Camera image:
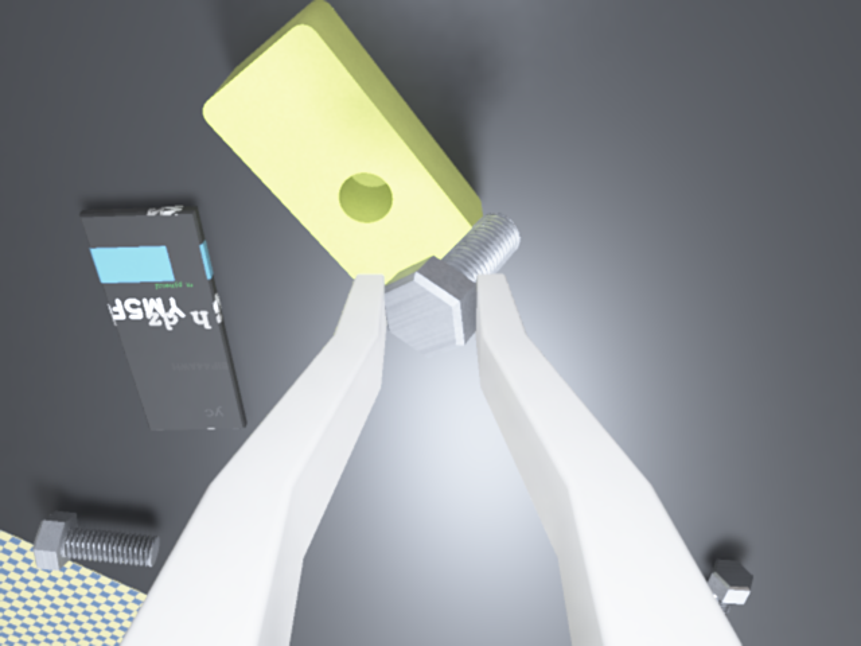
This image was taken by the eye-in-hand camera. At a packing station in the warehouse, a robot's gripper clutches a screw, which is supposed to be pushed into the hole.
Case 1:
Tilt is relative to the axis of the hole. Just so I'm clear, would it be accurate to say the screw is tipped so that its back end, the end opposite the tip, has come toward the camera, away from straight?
No

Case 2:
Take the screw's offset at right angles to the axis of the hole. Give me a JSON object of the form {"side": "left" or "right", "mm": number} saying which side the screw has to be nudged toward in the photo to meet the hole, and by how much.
{"side": "left", "mm": 28}

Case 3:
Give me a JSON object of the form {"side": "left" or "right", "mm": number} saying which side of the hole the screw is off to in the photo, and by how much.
{"side": "right", "mm": 28}

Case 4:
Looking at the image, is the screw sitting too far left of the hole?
No

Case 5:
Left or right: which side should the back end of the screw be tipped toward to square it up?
Right

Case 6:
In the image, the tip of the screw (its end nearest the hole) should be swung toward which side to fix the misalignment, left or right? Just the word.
left

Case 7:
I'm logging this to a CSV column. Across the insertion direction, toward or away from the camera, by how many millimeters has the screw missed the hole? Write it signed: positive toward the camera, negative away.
-7
